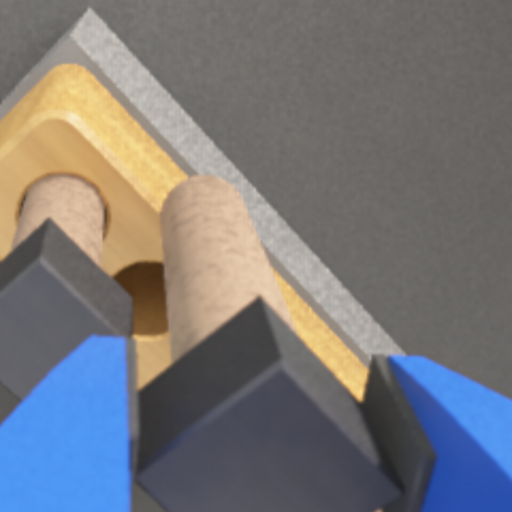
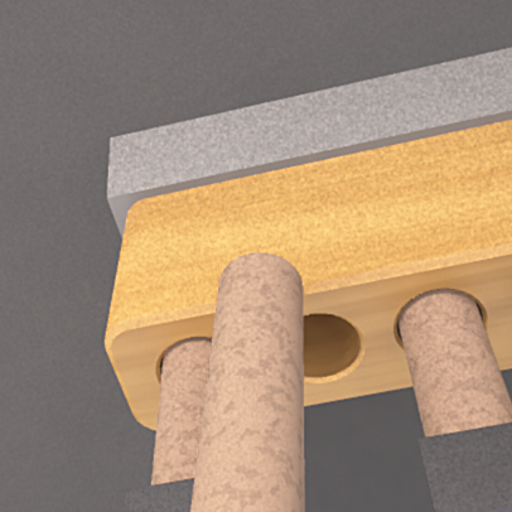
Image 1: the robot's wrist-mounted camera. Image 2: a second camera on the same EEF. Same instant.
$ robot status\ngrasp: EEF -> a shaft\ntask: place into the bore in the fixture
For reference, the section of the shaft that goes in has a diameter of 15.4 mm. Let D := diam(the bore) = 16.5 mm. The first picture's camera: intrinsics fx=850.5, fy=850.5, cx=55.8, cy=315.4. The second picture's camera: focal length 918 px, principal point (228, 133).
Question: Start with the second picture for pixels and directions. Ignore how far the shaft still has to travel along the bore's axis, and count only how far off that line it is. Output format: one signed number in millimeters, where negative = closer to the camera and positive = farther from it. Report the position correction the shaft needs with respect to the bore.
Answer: 18.3
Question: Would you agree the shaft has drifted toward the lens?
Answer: Yes
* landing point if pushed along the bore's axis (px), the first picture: (201, 211)
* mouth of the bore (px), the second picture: (318, 348)
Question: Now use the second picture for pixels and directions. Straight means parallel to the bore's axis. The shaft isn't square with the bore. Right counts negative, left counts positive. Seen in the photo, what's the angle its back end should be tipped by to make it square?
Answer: -4°
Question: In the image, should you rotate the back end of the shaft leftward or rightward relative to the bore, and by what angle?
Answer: Rightward, 4°
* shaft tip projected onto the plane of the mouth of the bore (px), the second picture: (260, 277)
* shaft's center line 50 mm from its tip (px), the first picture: (229, 329)
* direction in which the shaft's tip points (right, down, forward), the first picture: [0.09, -0.40, 0.91]
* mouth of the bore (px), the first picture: (147, 301)
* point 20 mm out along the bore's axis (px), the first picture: (150, 351)
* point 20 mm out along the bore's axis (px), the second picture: (328, 427)
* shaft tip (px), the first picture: (202, 216)
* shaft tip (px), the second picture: (260, 287)
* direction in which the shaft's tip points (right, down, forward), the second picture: [0.07, -0.47, 0.88]
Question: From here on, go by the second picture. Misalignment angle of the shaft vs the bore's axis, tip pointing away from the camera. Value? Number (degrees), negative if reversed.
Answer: 1
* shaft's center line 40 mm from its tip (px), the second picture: (250, 457)
